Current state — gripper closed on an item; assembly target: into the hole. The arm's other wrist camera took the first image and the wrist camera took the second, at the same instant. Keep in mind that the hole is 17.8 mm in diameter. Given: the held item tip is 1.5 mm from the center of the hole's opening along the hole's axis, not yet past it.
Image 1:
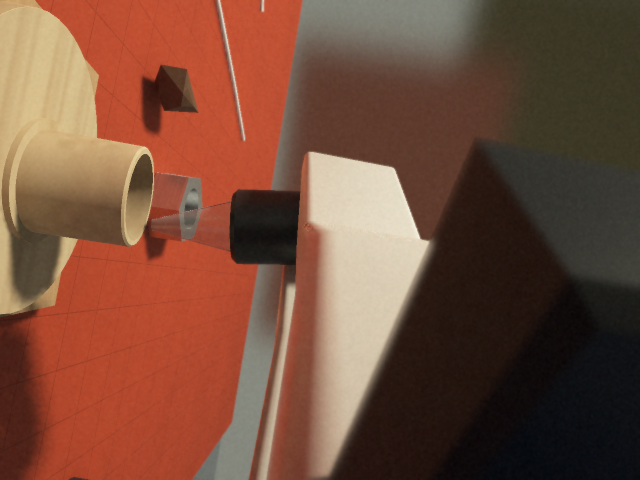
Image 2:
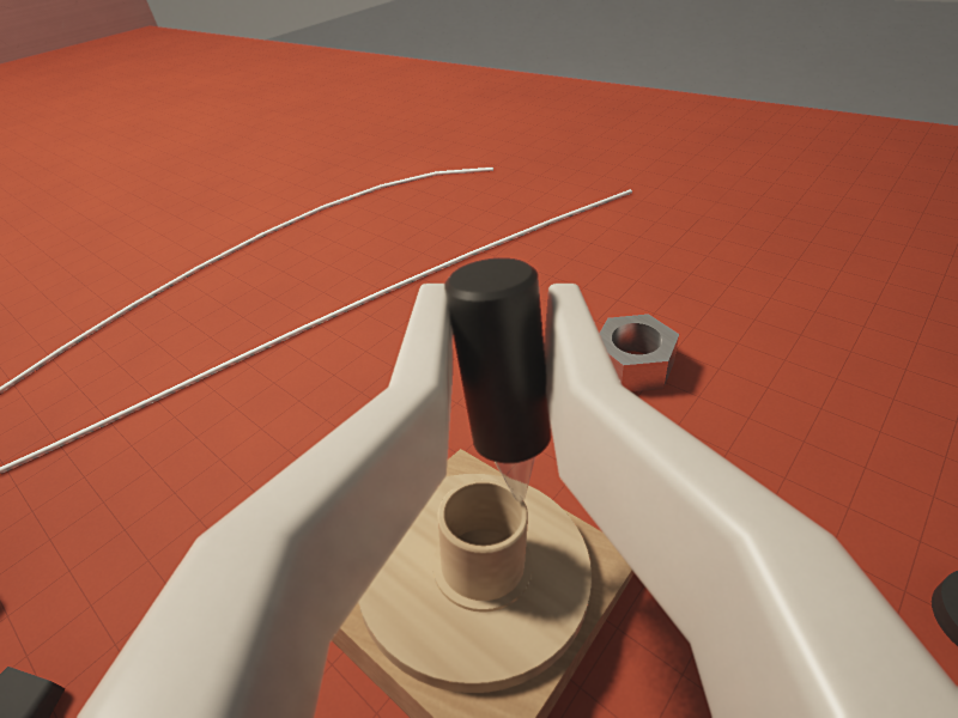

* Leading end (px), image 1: (152, 224)
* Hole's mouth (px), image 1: (140, 197)
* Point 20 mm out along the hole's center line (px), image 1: (238, 213)
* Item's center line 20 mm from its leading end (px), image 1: (244, 226)
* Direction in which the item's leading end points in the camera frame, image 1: [-1.00, -0.02, -0.10]
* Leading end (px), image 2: (520, 497)
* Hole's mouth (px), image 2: (482, 512)
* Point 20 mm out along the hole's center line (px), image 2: (483, 448)
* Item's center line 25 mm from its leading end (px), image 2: (508, 411)
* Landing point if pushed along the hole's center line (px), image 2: (519, 502)
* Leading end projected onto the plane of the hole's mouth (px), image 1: (145, 223)

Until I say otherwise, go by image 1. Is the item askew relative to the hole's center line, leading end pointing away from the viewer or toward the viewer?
Away

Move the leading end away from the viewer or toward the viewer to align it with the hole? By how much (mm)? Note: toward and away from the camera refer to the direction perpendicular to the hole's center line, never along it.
7.3 mm toward

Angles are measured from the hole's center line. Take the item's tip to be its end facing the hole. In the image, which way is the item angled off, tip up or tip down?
Tip down

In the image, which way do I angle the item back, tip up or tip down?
Tip up
